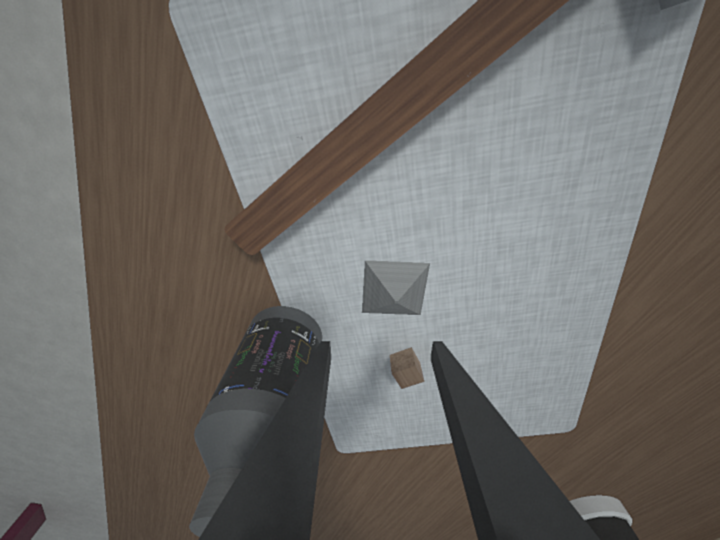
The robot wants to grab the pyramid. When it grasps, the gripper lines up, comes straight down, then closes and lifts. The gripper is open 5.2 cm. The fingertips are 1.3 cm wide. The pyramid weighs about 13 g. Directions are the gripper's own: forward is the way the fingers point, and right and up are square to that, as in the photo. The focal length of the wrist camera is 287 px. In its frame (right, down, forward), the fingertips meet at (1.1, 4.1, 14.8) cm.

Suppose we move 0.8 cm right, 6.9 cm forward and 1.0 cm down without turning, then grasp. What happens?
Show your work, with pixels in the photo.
Open fingertips: (351, 290) and (421, 291)
Their height above the table: 1.0 cm
Way in: clear.
The fingers overlap it by 0.7 cm from their tips.
They meet a corner or a slope.
That's too steep for friction to hold.
Answer: It slips out of the fingers as they lift.

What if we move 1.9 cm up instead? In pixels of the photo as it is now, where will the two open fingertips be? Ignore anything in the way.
(328, 319) and (436, 319)

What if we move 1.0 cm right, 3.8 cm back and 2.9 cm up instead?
(344, 367) and (491, 368)

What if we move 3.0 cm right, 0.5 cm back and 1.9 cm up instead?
(391, 325) and (502, 326)

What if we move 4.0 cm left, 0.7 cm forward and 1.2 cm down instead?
(261, 355) and (354, 356)
